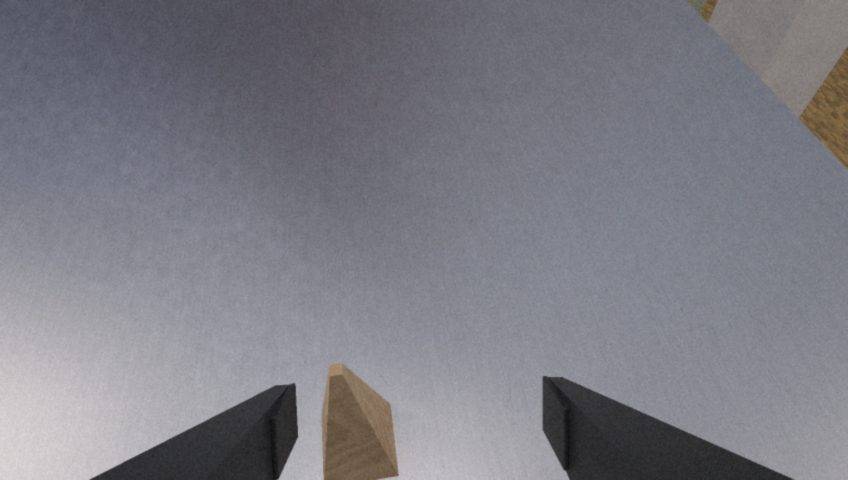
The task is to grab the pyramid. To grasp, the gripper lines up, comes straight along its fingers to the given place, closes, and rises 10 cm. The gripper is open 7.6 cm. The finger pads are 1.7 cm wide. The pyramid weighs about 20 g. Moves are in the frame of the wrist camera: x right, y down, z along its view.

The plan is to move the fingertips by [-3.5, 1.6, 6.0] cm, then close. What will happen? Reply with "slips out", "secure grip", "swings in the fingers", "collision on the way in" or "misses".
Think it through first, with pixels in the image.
Open fingertips: [248, 403] and [428, 398]
Their height above the table: 3.2 cm
Way in: clear.
The fingers overlap it by 2.9 cm from their tips.
Width at the pads: 2.3 cm
Once gripped, the pads press on it about 15° from head-on.
Weight: about 20 g
Center of mass: [353, 426]
The pads can hold that.
Answer: secure grip

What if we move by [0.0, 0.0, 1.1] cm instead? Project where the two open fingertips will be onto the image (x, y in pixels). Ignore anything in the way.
[305, 398] and [534, 392]

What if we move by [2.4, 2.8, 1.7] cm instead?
[378, 476] and [600, 469]

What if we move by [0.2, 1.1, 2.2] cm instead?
[318, 419] and [533, 413]

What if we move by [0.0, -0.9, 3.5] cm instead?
[319, 354] and [521, 349]

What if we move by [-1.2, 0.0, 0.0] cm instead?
[258, 409] and [504, 402]

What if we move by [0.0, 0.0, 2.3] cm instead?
[313, 388] and [527, 382]

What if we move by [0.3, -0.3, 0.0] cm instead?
[306, 399] and [551, 392]
